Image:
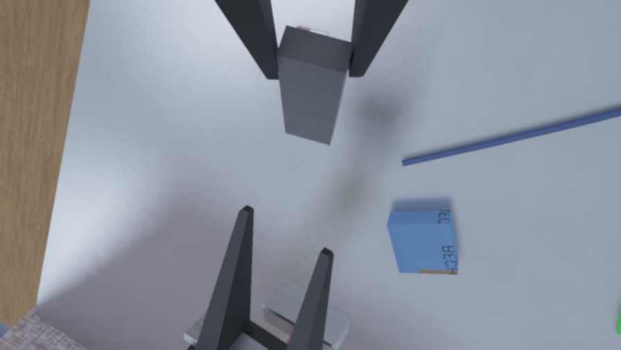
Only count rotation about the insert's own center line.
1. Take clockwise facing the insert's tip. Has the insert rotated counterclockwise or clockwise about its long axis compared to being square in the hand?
counterclockwise
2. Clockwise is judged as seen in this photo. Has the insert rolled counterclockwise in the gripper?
no
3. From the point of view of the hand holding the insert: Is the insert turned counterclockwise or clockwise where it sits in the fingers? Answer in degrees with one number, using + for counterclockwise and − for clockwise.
-17
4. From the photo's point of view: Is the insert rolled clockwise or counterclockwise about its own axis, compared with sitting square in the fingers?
clockwise
